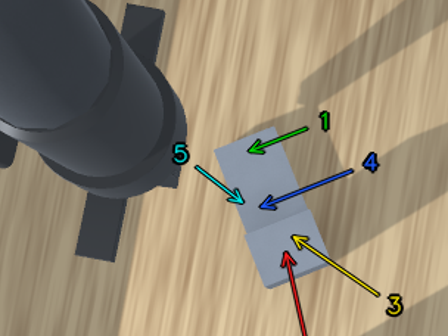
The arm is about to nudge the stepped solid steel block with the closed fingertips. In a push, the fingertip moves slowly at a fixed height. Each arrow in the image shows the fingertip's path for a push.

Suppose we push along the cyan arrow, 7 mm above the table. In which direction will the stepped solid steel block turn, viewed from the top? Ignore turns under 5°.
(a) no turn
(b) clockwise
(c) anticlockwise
b
